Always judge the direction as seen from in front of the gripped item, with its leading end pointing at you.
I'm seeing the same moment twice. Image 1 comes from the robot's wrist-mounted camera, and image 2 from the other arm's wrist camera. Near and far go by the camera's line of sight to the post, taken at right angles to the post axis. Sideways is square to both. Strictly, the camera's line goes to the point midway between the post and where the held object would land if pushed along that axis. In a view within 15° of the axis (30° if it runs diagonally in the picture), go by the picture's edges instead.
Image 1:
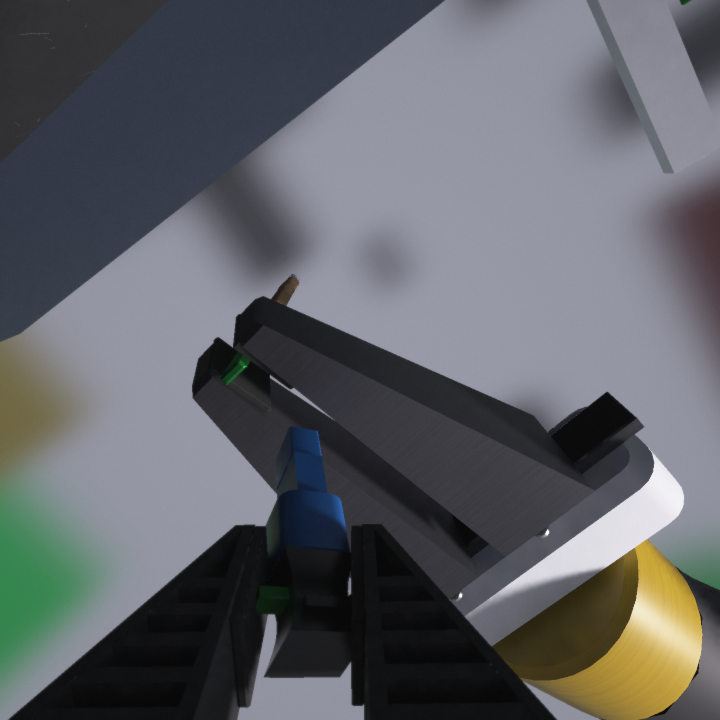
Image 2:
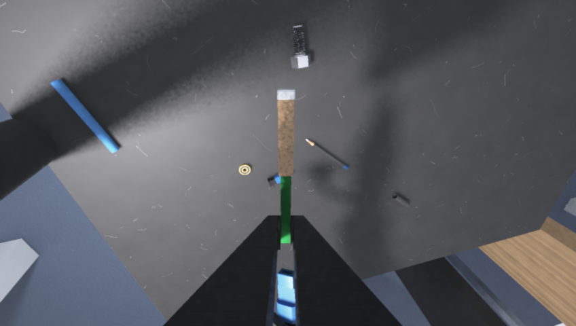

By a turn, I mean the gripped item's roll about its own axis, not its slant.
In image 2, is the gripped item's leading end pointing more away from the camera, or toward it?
toward
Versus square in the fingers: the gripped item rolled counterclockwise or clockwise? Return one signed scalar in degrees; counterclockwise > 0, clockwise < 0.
21
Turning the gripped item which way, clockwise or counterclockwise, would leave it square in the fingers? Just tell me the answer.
clockwise
